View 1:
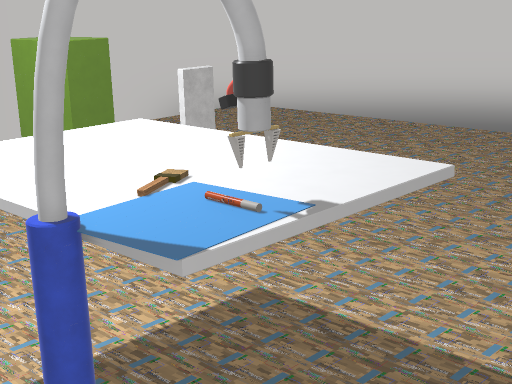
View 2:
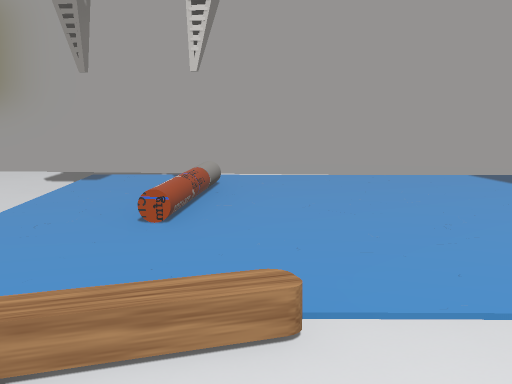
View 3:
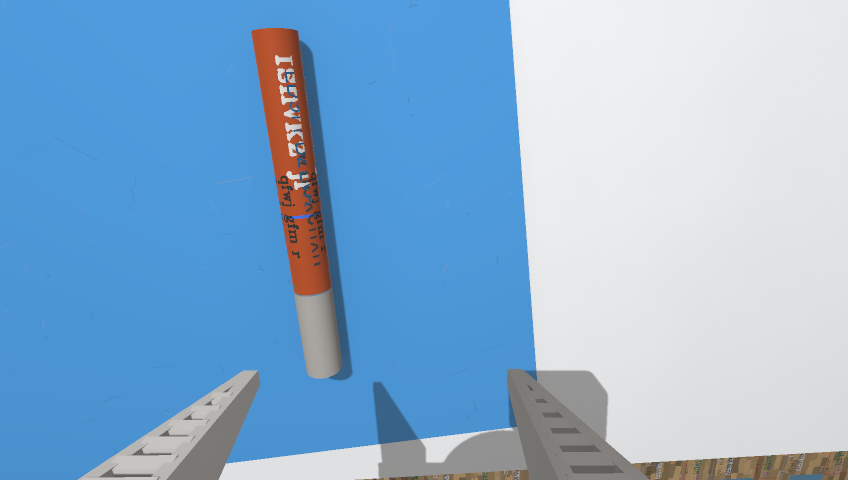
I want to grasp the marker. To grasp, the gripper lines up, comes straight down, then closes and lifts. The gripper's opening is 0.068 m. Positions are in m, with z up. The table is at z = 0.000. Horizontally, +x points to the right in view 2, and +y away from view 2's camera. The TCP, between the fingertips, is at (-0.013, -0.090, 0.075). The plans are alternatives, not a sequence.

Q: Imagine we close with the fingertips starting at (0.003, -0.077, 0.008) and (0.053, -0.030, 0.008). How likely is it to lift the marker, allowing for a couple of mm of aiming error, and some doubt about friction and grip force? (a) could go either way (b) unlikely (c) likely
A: b

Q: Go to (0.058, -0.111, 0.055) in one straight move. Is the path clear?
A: Yes.

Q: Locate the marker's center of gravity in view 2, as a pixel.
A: (187, 185)

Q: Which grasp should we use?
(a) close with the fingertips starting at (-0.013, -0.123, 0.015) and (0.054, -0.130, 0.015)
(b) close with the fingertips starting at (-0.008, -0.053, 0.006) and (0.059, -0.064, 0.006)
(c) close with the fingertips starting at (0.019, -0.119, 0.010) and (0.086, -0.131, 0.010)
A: (b)

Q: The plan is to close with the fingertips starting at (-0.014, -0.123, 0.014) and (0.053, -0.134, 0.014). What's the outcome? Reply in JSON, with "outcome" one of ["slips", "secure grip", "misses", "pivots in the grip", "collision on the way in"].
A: {"outcome": "slips"}

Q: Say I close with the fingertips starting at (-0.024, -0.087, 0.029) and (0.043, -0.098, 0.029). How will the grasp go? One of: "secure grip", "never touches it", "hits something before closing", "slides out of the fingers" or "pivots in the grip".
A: never touches it

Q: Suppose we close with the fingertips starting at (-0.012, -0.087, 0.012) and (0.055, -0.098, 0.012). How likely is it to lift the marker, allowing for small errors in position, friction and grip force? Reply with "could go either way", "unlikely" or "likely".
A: could go either way

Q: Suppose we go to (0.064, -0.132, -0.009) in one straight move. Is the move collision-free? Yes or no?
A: No
